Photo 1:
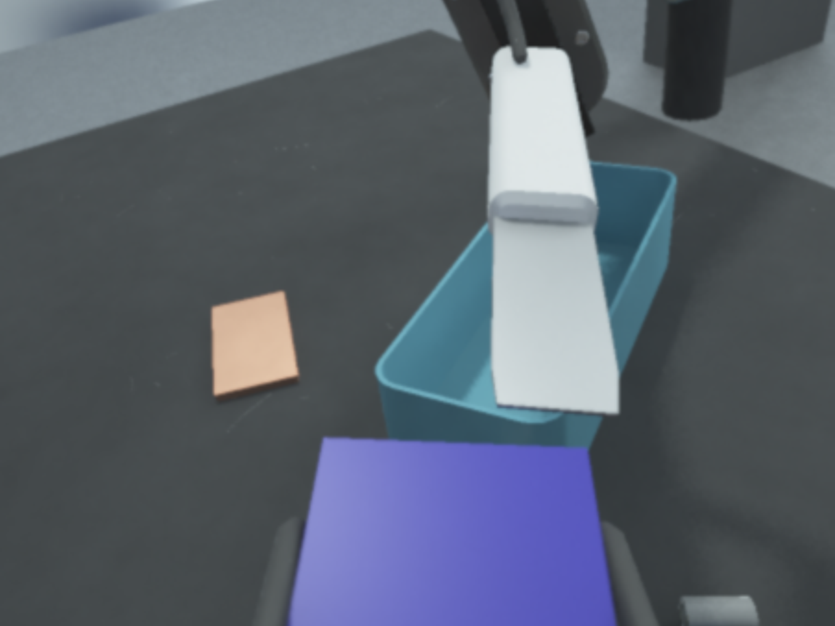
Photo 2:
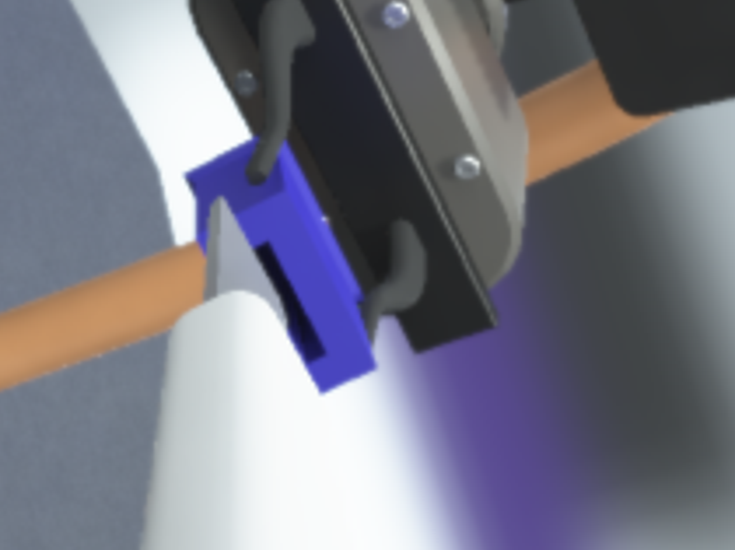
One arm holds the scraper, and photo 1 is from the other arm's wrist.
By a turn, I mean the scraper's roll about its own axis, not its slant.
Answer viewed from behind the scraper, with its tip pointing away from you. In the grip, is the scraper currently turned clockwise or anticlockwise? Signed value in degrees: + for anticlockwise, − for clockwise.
29
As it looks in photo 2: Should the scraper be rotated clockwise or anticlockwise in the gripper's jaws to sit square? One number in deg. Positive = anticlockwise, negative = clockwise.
-29
